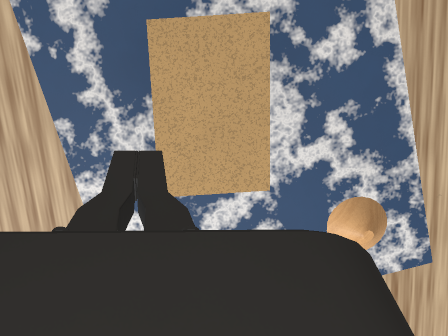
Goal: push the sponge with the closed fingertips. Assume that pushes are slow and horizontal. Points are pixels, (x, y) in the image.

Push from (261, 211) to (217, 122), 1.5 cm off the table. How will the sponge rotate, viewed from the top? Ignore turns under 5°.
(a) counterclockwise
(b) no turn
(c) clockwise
b
